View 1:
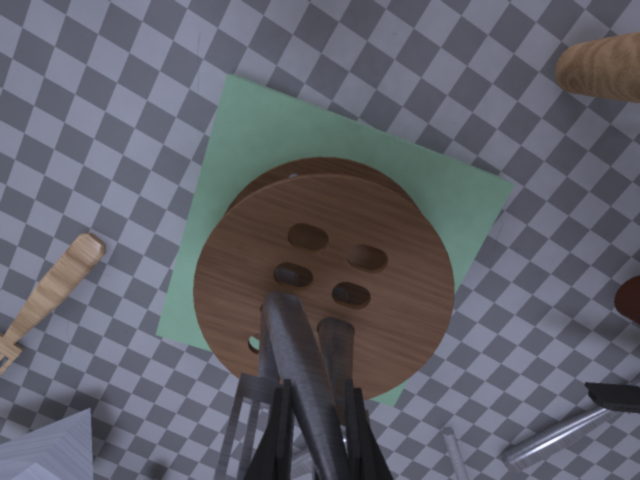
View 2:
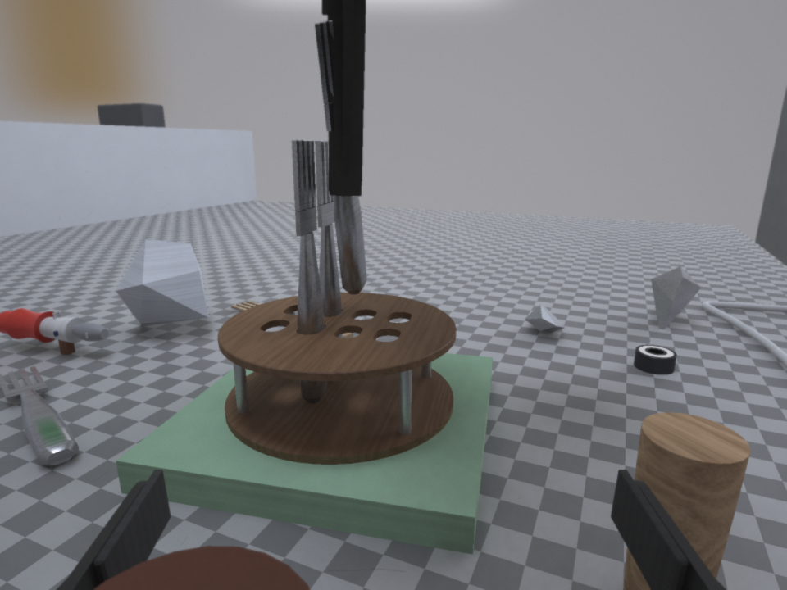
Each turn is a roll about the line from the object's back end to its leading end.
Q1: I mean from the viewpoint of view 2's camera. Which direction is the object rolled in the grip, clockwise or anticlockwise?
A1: clockwise

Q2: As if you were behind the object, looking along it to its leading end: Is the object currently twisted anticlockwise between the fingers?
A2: no

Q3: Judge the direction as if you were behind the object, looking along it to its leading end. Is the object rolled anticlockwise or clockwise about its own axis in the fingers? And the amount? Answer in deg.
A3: clockwise, 28°

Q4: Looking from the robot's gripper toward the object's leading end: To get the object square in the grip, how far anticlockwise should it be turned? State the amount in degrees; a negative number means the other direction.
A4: 28

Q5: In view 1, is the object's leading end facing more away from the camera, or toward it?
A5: away
